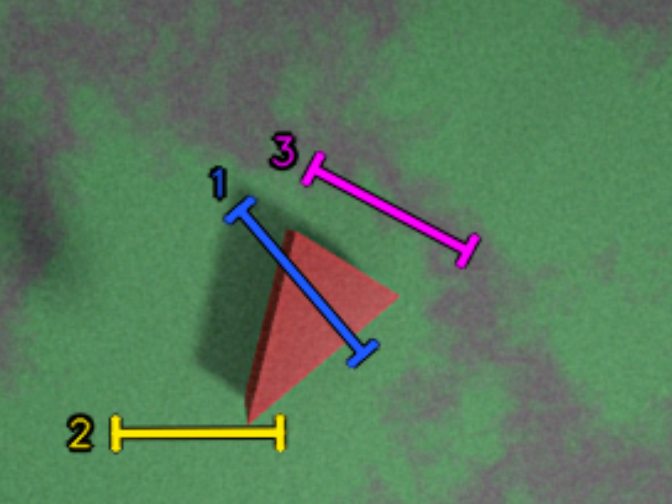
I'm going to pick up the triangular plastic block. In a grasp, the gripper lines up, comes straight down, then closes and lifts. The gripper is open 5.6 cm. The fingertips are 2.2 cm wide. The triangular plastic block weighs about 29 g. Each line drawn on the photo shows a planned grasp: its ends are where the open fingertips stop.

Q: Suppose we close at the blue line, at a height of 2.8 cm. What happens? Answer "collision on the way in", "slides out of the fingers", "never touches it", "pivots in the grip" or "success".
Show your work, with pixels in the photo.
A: Open fingertips: (240, 209) and (363, 353)
Way in: clear.
The fingers overlap it by 0.4 cm from their tips.
Width at the pads: 3.4 cm
Once gripped, the pads press on it head-on.
Weight: about 29 g
Center of mass: (307, 312), 0.6 cm horizontally from the middle of where it's gripped
The pads can hold that.
Answer: success
